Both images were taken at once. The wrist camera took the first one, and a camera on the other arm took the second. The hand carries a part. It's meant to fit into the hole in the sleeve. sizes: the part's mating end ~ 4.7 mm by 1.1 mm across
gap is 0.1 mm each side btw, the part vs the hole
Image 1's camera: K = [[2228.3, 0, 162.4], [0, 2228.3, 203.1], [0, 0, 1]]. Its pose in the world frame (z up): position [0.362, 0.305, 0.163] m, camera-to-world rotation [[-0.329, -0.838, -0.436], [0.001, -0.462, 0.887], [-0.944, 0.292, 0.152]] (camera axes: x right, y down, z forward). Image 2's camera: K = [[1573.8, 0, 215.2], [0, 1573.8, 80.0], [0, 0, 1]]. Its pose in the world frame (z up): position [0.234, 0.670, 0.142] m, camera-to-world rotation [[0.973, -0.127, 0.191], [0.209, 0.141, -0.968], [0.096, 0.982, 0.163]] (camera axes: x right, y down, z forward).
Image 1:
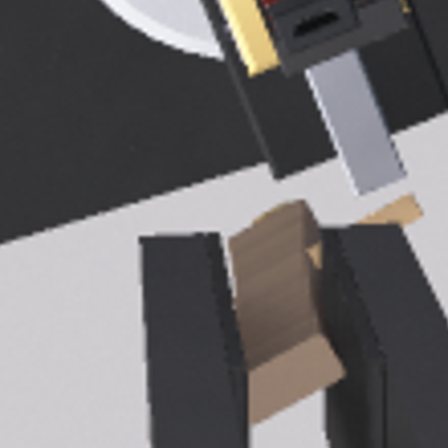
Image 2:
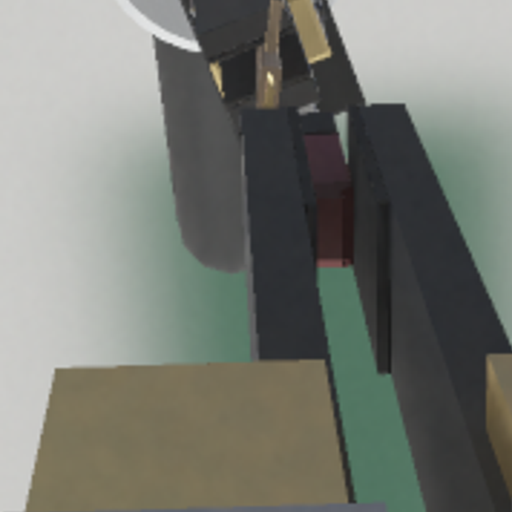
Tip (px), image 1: (272,215)
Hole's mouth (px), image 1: (316,22)
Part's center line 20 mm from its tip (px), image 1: (277,285)
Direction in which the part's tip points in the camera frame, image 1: [0.03, -0.23, 0.97]
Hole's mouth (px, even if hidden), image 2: (312,149)
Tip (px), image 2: (269,99)
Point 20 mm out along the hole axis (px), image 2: (301,97)
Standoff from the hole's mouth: 54.7 mm
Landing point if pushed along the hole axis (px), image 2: (289,238)
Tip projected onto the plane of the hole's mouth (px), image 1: (235,82)
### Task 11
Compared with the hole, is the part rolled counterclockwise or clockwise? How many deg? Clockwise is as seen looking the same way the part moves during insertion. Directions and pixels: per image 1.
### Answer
8° counterclockwise
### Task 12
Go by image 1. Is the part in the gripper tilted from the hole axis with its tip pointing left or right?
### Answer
Right
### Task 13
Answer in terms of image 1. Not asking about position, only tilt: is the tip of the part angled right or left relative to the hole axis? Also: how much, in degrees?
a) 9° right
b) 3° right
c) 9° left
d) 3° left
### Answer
b
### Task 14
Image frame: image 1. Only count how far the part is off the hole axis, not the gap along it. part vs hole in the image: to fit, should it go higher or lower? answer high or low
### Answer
high
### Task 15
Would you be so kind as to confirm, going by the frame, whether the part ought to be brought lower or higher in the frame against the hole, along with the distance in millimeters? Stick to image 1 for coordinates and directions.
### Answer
Higher, 6.2 mm
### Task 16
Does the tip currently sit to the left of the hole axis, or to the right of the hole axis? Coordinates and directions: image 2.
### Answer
Left
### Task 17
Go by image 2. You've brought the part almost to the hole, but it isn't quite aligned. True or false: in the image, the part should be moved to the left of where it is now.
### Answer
False
